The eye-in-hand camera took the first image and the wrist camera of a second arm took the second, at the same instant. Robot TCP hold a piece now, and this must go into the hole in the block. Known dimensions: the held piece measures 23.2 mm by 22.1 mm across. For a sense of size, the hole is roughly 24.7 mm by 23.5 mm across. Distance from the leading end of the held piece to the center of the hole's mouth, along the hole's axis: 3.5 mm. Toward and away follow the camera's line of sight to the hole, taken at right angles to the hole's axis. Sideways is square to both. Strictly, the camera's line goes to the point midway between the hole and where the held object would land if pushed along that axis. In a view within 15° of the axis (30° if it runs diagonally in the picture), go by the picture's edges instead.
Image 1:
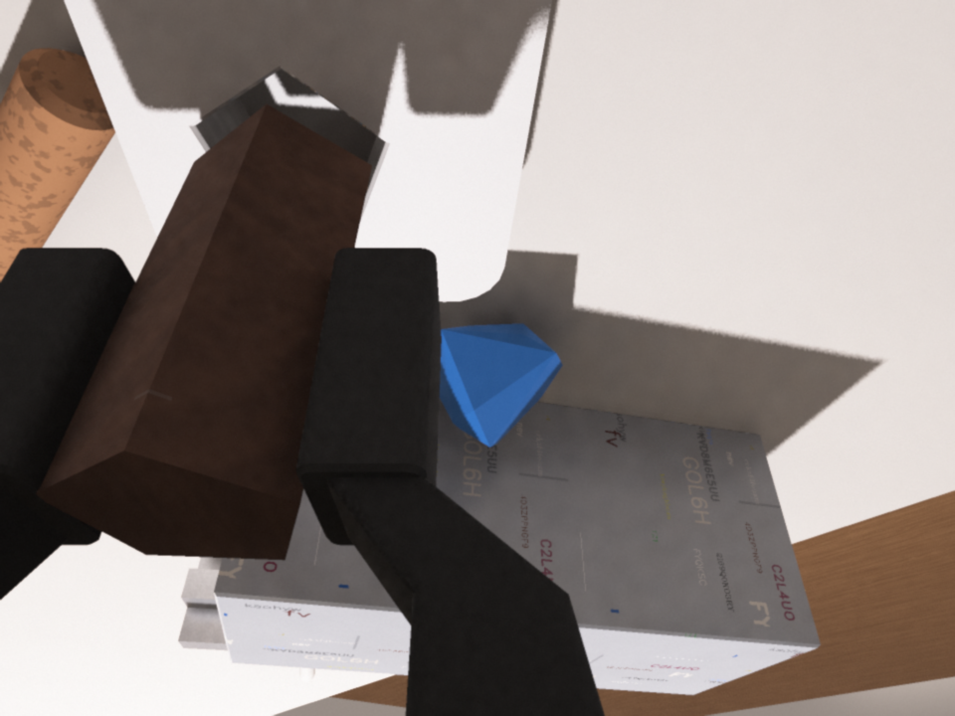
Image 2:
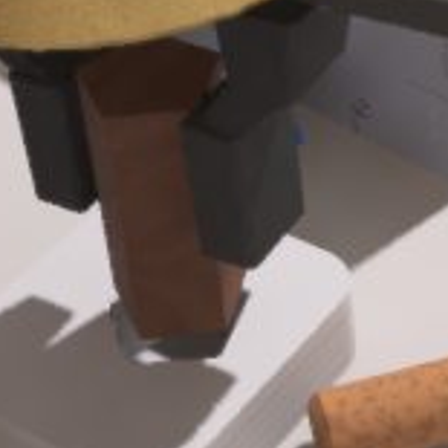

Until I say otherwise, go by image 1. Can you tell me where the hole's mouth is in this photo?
(294, 161)

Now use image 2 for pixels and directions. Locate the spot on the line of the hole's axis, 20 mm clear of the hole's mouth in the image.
(162, 225)

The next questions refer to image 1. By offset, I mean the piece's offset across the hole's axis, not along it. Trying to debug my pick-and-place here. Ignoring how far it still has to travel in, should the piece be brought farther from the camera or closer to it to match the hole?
Closer

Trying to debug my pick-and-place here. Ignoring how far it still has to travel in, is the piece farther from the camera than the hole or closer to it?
Farther

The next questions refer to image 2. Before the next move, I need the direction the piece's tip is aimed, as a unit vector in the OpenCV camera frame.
[0.06, 0.83, 0.55]

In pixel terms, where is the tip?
(181, 293)

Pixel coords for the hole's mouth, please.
(177, 313)

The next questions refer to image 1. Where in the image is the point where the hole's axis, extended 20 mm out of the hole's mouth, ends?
(263, 266)

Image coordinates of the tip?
(289, 187)

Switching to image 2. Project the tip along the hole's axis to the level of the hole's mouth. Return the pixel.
(184, 309)

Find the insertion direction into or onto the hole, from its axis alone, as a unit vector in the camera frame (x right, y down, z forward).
[0.07, 0.84, 0.54]

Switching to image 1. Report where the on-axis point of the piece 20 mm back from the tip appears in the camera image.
(253, 297)

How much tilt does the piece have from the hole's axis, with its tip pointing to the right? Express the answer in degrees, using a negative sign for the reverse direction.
1

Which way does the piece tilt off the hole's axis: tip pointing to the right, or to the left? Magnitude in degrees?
1° right

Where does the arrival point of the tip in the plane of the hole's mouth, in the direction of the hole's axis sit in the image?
(294, 170)

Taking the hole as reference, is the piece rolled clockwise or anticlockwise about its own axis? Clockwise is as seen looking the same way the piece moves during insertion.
anticlockwise

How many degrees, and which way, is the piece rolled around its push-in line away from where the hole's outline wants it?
5° counterclockwise.

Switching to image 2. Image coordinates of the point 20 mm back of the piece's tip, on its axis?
(168, 205)
